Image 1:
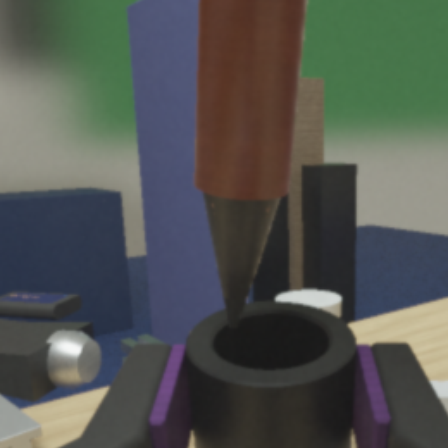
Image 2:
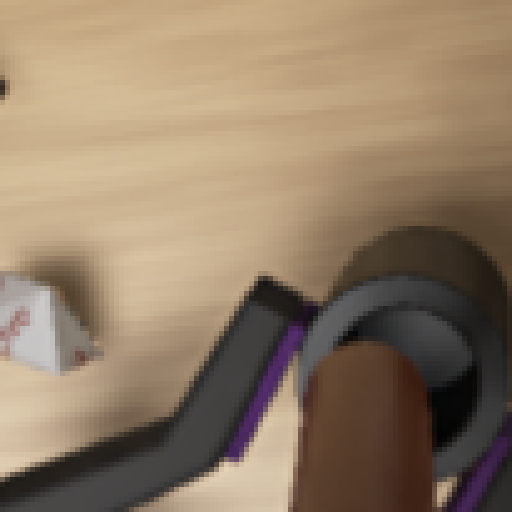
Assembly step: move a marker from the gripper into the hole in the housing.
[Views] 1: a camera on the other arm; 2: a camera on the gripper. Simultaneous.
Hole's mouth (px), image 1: (271, 336)
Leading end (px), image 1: (233, 326)
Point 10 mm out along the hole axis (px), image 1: (270, 281)
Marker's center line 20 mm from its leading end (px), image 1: (240, 212)
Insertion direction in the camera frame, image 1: [0.01, 0.91, 0.42]
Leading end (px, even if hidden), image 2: (366, 349)
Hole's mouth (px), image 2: (403, 384)
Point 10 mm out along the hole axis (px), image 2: (397, 403)
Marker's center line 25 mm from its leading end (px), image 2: (365, 406)
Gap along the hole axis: 0.9 mm
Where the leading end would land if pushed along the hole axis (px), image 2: (366, 347)
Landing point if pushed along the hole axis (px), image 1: (233, 331)

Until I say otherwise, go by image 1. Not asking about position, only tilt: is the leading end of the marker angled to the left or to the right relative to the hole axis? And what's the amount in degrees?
5° left

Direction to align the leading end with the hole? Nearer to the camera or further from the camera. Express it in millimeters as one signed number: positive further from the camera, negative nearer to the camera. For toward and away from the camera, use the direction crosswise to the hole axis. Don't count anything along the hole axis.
-2.3

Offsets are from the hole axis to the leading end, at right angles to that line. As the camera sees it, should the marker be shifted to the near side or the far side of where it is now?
the near side

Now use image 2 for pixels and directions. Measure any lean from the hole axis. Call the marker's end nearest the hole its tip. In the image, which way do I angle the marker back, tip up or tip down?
Tip down

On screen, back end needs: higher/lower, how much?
Higher, 2°

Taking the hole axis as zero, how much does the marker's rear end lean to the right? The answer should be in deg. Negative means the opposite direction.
5

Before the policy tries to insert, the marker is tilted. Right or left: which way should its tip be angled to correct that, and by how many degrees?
Right, 5 degrees

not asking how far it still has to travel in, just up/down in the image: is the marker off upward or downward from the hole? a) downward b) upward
b

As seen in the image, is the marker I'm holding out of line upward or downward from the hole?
upward
